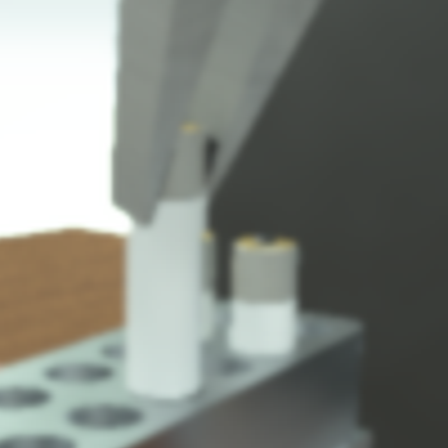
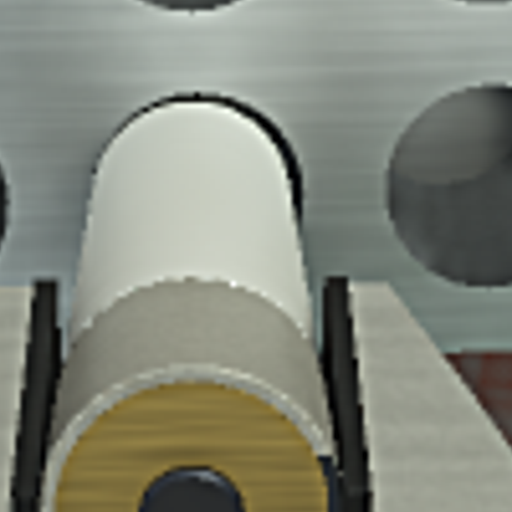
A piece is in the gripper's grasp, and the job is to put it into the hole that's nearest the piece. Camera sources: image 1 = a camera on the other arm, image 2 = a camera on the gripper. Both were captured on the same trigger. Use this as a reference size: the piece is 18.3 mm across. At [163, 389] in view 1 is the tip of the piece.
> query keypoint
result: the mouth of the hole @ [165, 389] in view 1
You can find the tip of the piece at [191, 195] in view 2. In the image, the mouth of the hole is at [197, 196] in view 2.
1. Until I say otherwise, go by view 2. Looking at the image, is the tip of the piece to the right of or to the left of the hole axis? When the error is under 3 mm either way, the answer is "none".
none
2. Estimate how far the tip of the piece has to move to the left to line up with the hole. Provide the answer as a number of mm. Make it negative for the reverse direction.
-0.6
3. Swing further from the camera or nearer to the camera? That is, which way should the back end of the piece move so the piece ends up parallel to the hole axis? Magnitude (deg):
0 deg
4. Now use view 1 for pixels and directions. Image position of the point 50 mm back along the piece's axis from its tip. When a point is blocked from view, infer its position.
[166, 191]
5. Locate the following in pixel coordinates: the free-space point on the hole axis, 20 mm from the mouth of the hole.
[165, 313]
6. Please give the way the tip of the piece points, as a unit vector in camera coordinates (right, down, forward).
[-0.02, 0.94, 0.35]
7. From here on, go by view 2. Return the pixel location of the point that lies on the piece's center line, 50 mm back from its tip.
[191, 411]
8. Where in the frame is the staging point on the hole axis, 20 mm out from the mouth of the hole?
[198, 266]
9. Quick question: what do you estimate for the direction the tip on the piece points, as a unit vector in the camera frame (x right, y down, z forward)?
[-0.04, -0.16, 0.99]
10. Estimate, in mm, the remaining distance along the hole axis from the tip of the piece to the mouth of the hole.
0.2 mm
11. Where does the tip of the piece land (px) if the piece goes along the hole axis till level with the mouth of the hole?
[191, 195]
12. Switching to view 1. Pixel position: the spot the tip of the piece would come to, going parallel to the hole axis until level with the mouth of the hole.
[163, 389]
